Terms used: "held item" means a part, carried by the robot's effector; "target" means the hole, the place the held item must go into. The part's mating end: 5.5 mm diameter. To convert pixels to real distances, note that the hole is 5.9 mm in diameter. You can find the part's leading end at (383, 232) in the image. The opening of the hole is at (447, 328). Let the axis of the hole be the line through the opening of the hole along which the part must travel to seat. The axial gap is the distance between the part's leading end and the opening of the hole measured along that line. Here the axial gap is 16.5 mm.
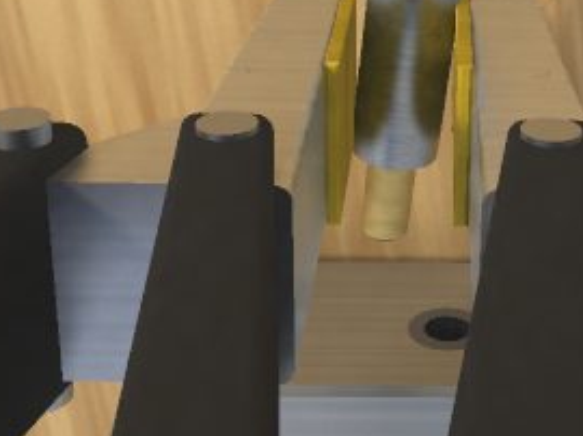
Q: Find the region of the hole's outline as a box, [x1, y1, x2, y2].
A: [423, 316, 471, 341]

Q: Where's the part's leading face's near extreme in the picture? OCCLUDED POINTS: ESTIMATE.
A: (382, 242)

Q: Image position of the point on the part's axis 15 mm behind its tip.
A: (398, 116)

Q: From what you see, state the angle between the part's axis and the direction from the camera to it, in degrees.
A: 58

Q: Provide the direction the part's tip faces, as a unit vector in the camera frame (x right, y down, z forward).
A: [-0.13, 0.91, 0.39]

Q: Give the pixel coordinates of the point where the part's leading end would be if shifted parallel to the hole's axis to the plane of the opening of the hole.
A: (383, 359)

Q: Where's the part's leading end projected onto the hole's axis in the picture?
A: (449, 206)

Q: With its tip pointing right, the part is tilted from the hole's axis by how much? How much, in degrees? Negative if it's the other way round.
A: -7

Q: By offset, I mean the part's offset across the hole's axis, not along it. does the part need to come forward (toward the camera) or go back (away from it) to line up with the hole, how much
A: back, 6.8 mm

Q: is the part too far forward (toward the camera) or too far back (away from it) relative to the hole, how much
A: too far forward, 6.8 mm

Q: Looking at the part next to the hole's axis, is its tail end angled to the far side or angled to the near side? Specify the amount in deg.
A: 5° to the near side

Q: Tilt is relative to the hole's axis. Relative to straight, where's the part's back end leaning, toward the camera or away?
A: It's leaning toward the camera.
